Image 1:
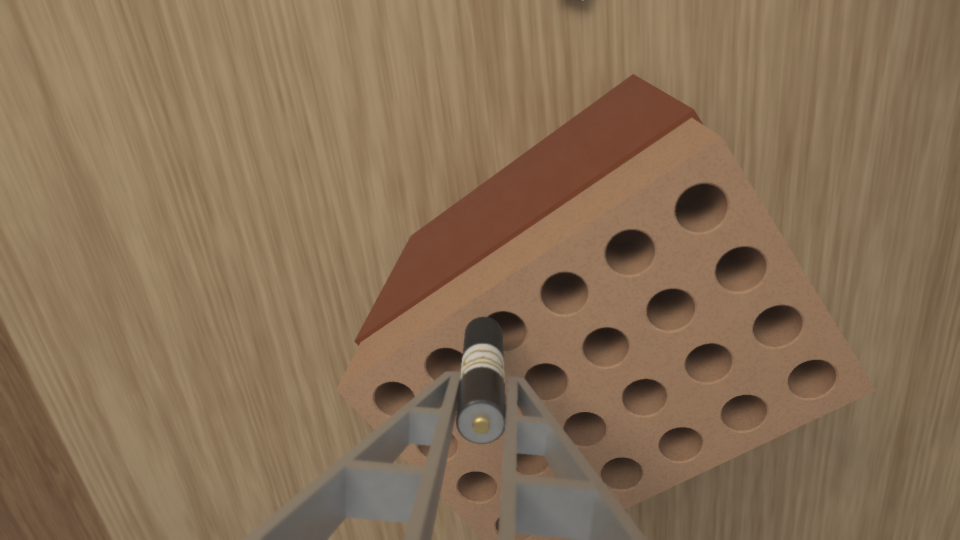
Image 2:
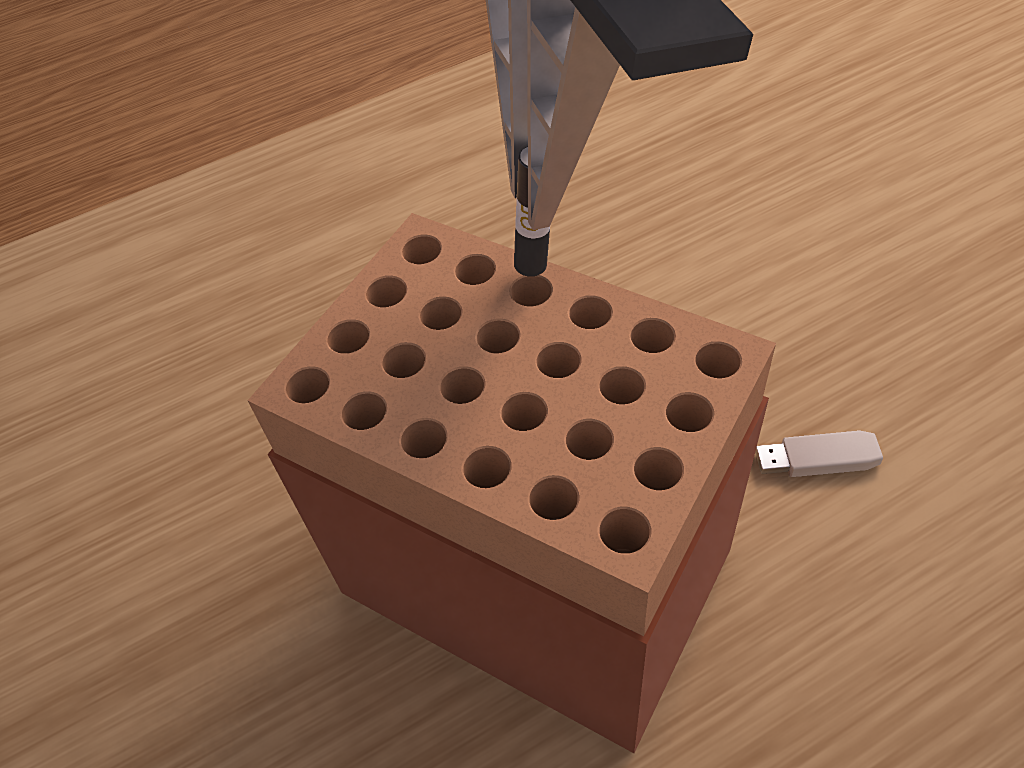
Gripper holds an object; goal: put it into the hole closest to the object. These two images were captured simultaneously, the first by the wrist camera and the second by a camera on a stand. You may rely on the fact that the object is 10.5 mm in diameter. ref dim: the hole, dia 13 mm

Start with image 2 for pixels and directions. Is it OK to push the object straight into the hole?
No. Tilt the object's back end 6° left, pivoting on its tip. Move the object 6 mm toward the camera. Then guide it straight in.

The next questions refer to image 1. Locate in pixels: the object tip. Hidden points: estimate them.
(483, 333)

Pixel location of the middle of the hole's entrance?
(503, 332)

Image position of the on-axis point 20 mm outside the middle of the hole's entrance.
(500, 371)

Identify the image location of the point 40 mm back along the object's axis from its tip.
(481, 412)

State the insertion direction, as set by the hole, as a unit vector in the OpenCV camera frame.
[0.08, -0.40, 0.91]

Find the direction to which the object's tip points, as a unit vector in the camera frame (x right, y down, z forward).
[0.02, -0.32, 0.95]

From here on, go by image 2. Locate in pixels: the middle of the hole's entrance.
(531, 290)

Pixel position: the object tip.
(530, 265)

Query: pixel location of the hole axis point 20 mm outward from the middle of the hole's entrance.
(527, 244)

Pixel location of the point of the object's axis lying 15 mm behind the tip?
(532, 231)

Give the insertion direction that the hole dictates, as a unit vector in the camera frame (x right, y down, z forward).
[0.07, 0.60, 0.80]

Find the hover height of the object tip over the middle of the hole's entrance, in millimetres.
5 mm

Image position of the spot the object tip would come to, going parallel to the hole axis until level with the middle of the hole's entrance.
(531, 276)

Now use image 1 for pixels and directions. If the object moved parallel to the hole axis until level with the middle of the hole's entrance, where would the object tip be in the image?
(484, 324)

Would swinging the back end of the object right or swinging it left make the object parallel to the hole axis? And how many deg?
Left, 3°
